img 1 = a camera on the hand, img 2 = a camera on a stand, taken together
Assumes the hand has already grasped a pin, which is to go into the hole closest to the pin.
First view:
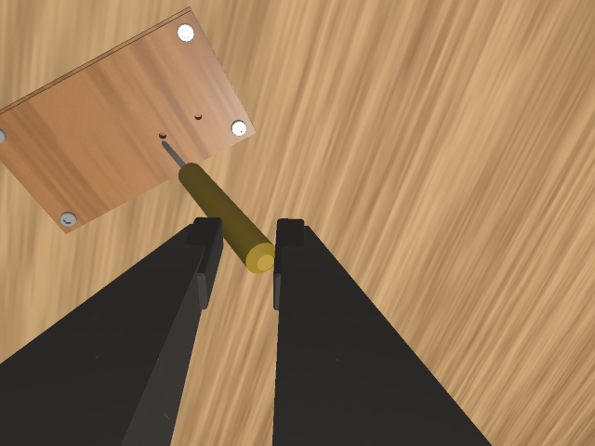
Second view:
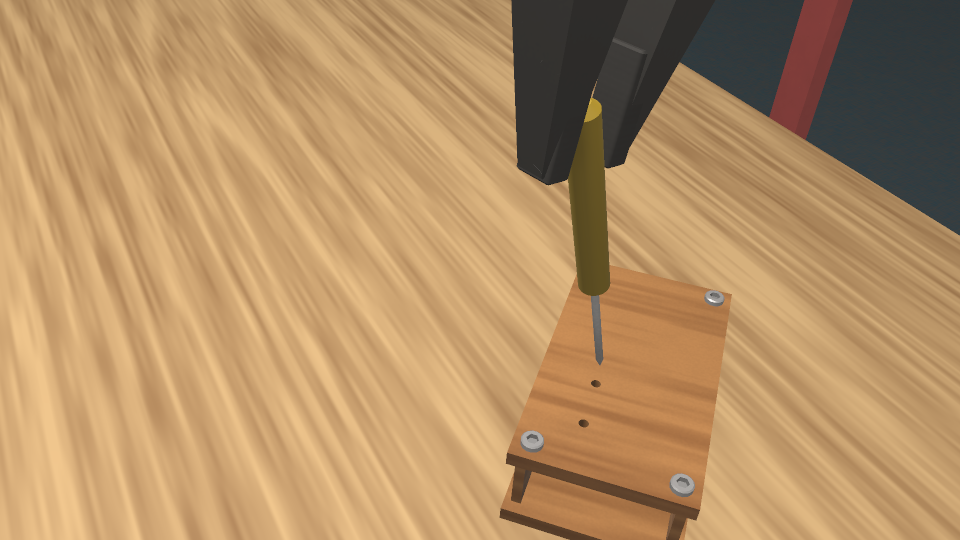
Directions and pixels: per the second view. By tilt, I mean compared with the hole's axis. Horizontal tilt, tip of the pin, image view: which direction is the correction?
Left
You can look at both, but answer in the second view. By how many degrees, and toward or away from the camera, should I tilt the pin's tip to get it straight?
13 degrees, toward the camera.
